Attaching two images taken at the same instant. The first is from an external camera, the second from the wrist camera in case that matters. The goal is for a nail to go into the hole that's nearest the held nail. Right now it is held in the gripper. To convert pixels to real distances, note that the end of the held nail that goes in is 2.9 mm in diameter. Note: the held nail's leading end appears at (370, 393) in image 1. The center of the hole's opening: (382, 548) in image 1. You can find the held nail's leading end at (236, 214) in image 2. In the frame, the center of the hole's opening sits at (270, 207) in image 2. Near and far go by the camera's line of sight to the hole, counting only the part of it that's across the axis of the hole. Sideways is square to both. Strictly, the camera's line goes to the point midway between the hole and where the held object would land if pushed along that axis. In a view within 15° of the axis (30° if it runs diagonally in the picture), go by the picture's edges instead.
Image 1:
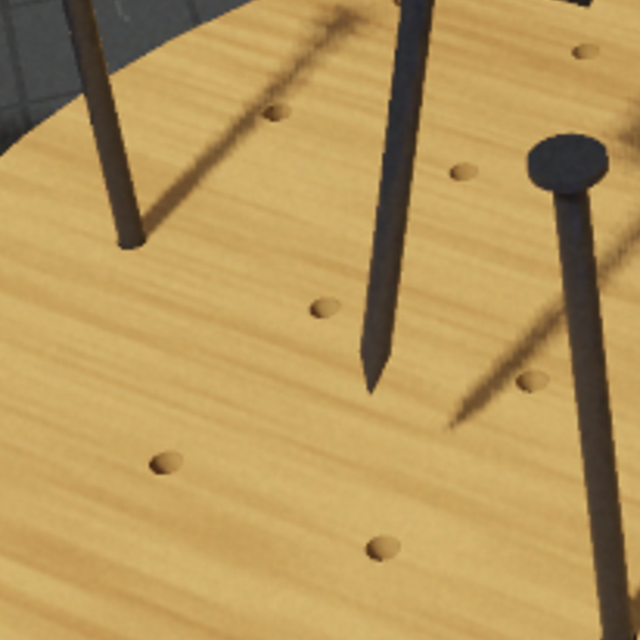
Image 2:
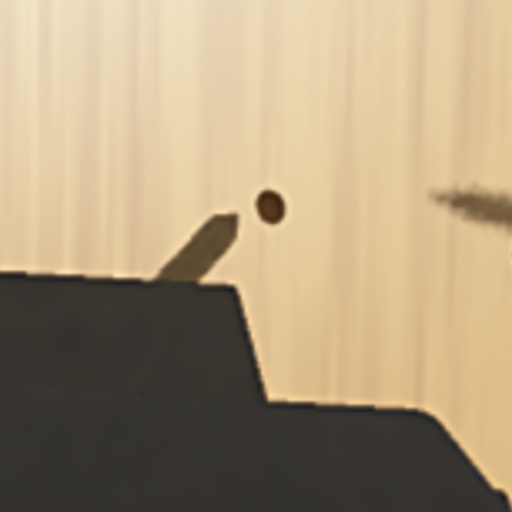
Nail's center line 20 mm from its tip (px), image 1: (394, 196)
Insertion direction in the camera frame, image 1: [0.04, 0.81, 0.59]
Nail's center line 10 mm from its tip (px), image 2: (200, 254)
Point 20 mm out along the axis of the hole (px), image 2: (141, 254)
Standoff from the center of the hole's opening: 13.6 mm
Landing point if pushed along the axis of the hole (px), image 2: (320, 184)
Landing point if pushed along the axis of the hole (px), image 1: (389, 502)
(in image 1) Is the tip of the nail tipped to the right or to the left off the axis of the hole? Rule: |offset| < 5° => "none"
Left
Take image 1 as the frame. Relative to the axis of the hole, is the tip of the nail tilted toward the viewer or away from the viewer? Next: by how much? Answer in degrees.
9° toward
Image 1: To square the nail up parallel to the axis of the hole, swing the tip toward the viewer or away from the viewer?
Away
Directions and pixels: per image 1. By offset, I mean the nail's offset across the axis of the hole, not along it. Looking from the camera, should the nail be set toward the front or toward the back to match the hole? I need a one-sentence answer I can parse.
It should be set toward the front.
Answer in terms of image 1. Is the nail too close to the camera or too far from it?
Too far
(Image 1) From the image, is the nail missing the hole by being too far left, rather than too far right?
No
